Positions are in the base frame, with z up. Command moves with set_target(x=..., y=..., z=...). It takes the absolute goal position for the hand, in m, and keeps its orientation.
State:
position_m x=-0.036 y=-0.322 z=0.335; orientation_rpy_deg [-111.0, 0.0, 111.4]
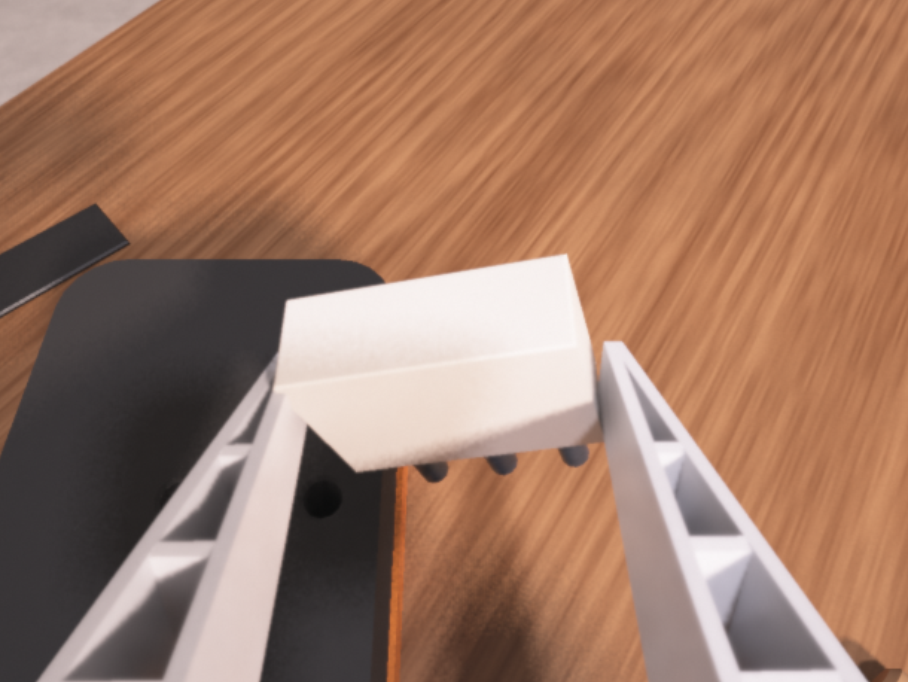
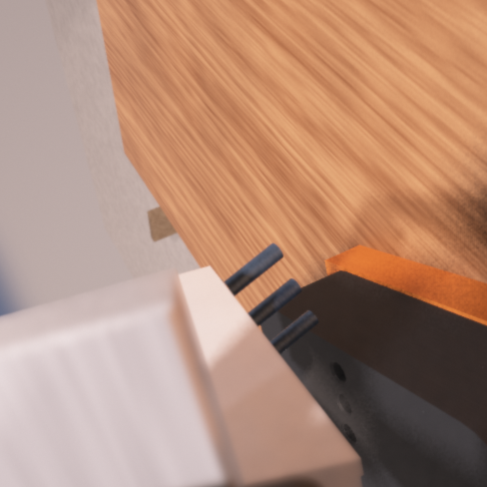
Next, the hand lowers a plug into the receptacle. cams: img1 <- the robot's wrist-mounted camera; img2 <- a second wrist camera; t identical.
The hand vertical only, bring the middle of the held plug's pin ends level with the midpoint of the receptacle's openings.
set_target(x=-0.036, y=-0.322, z=0.329)
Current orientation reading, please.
[-111.0, 0.0, 111.4]
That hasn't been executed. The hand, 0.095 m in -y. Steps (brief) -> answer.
Now at x=-0.036 y=-0.322 z=0.335
Move by x=0.000 y=-0.095 z=0.000
x: -0.036 + 0.000 = -0.036
y: -0.322 - 0.095 = -0.417
z: 0.335 + 0.000 = 0.335
So: set_target(x=-0.036, y=-0.417, z=0.335)
